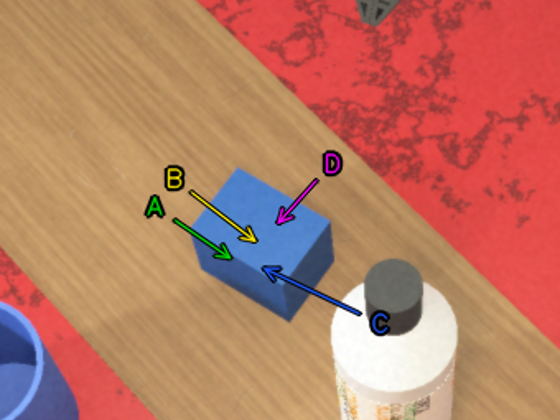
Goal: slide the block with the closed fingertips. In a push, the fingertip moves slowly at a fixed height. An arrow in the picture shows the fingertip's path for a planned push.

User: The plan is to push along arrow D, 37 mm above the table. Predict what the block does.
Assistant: It slides along with almost no turn.
